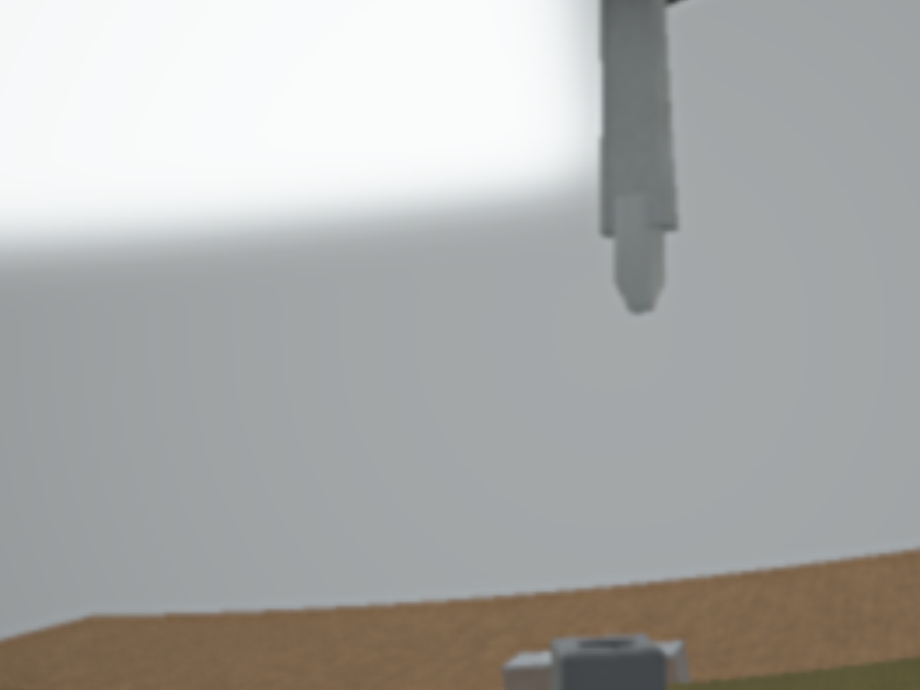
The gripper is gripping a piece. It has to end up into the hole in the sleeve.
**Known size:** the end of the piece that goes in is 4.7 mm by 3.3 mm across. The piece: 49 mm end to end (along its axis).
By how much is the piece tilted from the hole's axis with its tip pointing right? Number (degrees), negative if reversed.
0.0
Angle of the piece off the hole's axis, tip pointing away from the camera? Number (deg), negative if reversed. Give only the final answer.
0.0
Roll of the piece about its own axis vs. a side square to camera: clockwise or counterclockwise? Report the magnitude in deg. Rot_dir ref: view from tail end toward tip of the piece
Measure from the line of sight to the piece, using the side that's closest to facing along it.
Hard to tell from this view: probably between 56.0 deg clockwise and 25.0 deg clockwise. A closer look or another angle would help.
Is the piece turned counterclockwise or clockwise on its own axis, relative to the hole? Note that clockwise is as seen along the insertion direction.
Clockwise
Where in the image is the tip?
[640, 311]
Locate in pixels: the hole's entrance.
[606, 643]
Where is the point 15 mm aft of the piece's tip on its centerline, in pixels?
[636, 144]
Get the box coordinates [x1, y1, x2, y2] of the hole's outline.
[577, 639, 634, 647]
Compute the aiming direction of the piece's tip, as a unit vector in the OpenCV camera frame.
[0.02, 0.99, -0.11]
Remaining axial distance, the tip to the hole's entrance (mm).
29 mm
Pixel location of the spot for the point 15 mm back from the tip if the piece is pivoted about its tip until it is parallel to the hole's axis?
[636, 144]
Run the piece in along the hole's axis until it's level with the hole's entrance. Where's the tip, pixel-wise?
[647, 641]
